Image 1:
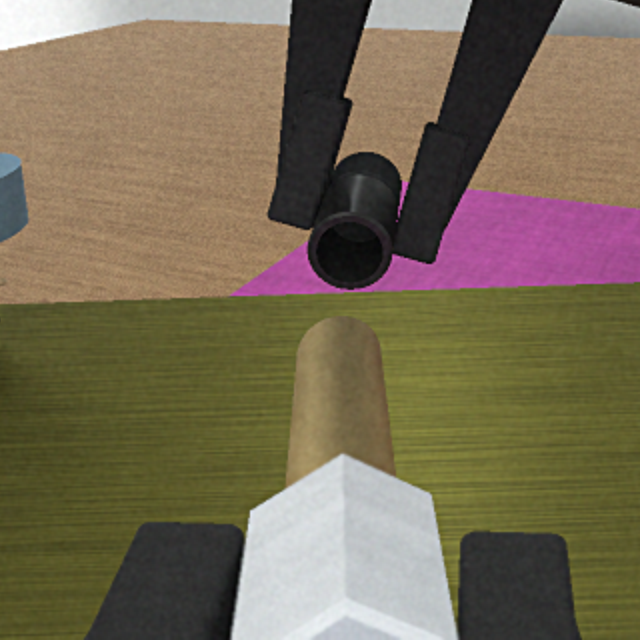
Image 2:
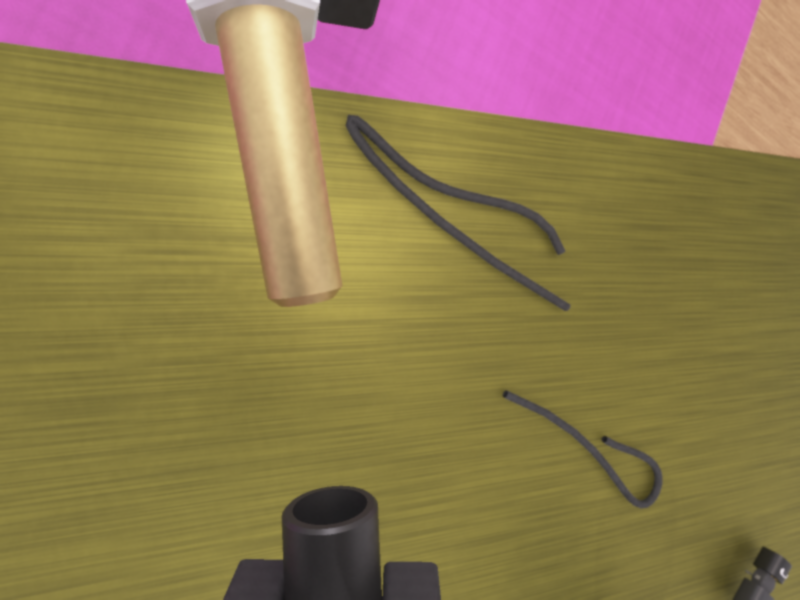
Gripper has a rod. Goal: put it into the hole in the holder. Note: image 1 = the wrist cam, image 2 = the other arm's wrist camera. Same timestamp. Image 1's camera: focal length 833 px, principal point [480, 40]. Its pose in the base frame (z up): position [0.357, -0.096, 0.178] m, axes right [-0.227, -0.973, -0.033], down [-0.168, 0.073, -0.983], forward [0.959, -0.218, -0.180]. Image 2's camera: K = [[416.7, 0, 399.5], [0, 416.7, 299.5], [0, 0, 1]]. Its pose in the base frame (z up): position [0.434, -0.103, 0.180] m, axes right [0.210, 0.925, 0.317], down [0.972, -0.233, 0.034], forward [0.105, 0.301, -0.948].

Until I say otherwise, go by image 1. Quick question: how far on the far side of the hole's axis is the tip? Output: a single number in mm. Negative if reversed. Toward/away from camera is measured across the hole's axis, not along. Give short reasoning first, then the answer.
Image 1: tip at [339, 350], hole at [349, 252]
Image 2: tip at [307, 300], hole at [330, 505]
Let g be the gap along the axis, d the offset away from image 1's camera, and s the offset to the right in image 1
s ≈ 1.4 mm
In image 1 it looks 9.8 mm out along the axis: 0.47 g + 0.88 d - 0.01 s = 9.8
In image 2 it looks 21.3 mm out along the axis: 0.9 g + 0.42 d + 0.06 s = 21.3
Solving: g = 24.5 mm, d = -1.9 mm
Answer: -1.9
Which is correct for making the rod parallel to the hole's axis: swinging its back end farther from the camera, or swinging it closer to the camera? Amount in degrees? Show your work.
Tip at [339, 350]
30 mm back along its center line: [342, 555]
If it were straight, that would be at [282, 610]
The difference has a component of 57.6 px closer to the camera
At about 12.16 px/mm, that's 57.6 / 12.16 = 4.7 mm
Its back end leans asin(4.7 / 30) = 9° that way, so its tip points farther from the camera
Answer: Farther, 9 deg
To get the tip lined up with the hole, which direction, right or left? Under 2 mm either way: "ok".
ok
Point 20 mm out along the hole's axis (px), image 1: [328, 340]
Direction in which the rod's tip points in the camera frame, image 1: [-0.17, -0.10, 0.98]
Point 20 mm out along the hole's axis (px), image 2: [323, 337]
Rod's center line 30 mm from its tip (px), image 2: [257, 16]
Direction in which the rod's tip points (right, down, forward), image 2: [0.14, 0.98, 0.16]
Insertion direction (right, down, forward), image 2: [0.04, 1.00, 0.00]
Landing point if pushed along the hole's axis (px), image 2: [316, 514]
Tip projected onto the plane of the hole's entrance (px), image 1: [363, 241]
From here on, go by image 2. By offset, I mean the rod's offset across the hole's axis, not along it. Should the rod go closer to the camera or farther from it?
Farther
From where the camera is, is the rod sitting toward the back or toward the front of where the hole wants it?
front
